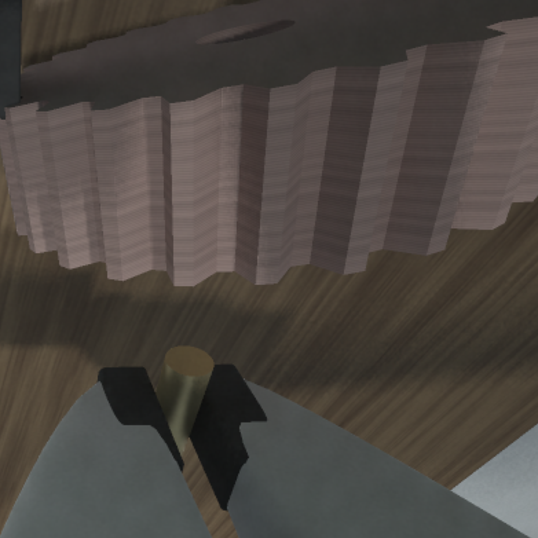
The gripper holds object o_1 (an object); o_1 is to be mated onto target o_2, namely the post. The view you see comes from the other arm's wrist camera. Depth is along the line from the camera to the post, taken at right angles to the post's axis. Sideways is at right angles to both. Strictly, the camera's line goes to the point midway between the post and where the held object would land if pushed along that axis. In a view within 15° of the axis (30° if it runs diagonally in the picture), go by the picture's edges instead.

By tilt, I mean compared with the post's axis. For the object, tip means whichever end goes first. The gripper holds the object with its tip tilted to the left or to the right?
The tip is tilted to the right.

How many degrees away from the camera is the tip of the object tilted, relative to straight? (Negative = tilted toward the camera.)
-2°

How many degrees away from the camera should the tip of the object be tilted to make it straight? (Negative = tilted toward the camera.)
2°

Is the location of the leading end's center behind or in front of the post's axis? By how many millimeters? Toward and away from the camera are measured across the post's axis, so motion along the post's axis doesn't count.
in front, 5 mm
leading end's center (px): (237, 176)
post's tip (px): (189, 360)
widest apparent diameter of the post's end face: 50 px
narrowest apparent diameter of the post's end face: 29 px
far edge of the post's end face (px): (193, 346)
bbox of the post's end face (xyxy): [165, 345, 213, 376]
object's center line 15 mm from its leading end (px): (243, 32)
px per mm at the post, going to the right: 6.2
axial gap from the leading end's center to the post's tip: 33 mm
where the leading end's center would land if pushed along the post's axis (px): (177, 376)
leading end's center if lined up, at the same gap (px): (250, 163)
